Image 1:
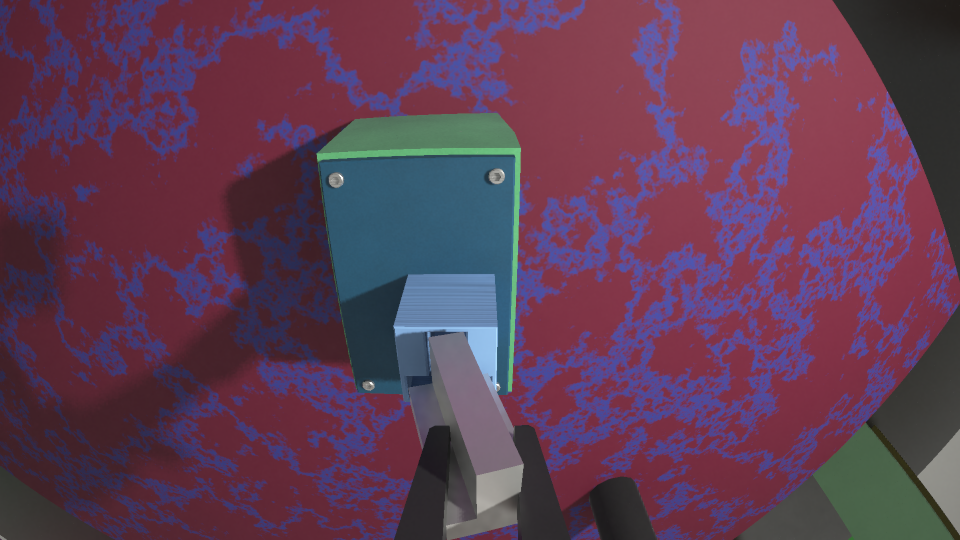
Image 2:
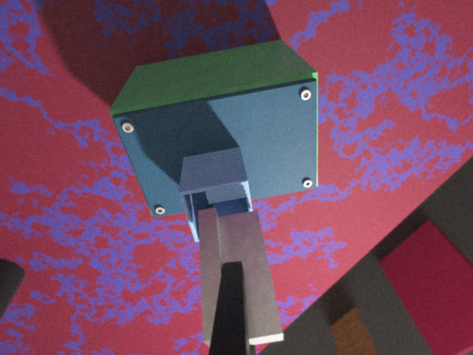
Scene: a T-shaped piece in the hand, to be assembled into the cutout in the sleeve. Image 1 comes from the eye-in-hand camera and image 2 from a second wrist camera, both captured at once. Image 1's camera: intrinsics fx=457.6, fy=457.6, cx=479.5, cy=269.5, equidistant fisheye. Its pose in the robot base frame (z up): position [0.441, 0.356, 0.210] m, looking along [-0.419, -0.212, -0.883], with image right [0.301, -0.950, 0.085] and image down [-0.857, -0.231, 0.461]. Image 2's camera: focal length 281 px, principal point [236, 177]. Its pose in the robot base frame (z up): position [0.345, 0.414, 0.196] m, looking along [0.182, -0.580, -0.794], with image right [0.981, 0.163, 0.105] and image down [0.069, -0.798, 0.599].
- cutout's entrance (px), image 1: [447, 368]
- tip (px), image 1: [447, 367]
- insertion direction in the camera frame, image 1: [0.00, -0.46, 0.89]
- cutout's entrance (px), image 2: [219, 213]
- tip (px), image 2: [231, 221]
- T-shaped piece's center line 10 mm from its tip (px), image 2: [234, 242]
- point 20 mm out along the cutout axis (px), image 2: [221, 248]
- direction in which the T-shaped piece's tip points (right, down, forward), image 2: [-0.12, -0.74, 0.66]
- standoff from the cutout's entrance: 5.3 mm
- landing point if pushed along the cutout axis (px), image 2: [230, 212]
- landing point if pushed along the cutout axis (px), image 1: [448, 355]
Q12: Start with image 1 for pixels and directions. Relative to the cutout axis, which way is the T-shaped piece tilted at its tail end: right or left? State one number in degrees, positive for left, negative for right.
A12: -16
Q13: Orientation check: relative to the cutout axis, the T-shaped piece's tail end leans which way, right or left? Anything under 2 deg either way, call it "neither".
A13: right
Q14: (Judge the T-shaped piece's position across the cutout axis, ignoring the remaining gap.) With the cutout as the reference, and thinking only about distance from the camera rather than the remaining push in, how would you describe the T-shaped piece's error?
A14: Closer to the camera than the target
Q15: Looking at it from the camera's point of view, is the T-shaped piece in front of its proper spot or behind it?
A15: front
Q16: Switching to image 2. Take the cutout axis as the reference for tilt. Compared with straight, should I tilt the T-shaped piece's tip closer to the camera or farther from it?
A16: Farther from the camera.
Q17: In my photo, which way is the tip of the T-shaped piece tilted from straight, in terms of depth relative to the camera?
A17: Toward the camera
